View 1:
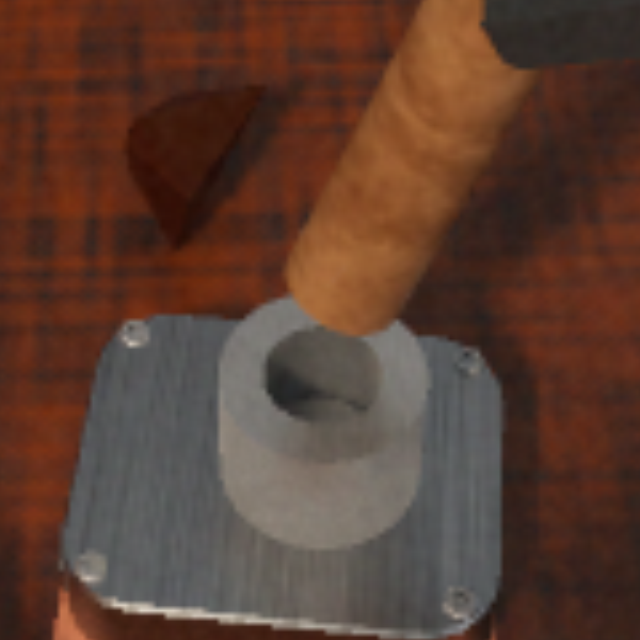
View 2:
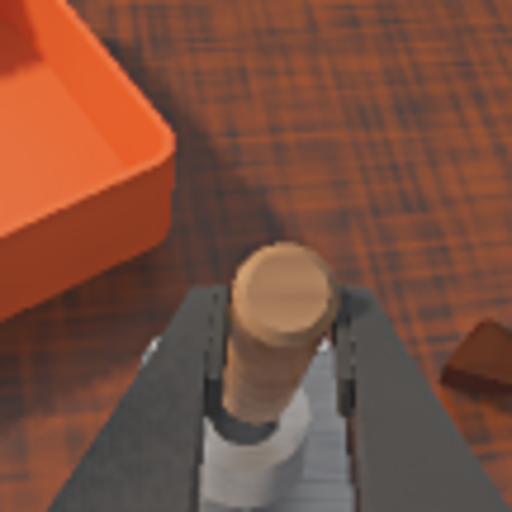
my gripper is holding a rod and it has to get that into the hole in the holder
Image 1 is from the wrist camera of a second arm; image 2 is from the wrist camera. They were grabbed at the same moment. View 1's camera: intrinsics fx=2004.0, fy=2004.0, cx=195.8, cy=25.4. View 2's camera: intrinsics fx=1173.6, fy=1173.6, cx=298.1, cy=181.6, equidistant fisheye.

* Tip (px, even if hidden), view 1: x=338, y=294
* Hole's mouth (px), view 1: x=322, y=374
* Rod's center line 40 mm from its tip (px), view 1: x=450, y=95
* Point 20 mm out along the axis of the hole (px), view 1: x=325, y=283
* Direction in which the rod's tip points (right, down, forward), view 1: [-0.30, 0.70, 0.65]
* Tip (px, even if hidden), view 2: x=256, y=387
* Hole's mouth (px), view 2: x=245, y=413
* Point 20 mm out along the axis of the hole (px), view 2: x=245, y=369
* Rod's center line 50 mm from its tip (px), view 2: x=273, y=334
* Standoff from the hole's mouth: 15.3 mm
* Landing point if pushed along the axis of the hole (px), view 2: x=255, y=419
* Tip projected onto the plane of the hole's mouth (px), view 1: x=336, y=362
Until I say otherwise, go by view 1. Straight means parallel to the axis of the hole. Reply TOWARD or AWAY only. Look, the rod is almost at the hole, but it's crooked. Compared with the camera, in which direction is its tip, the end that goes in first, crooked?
TOWARD
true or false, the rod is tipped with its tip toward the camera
true
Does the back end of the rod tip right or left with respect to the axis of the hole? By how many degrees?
Right, 19 degrees
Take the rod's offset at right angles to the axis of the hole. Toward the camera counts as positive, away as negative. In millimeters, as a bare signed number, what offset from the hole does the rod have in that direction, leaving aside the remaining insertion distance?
-2.1
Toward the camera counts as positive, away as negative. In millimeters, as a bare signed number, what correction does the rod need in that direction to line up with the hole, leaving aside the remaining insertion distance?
2.1
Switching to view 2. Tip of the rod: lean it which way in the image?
Right
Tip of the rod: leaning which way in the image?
Left
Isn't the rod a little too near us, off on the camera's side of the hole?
Yes
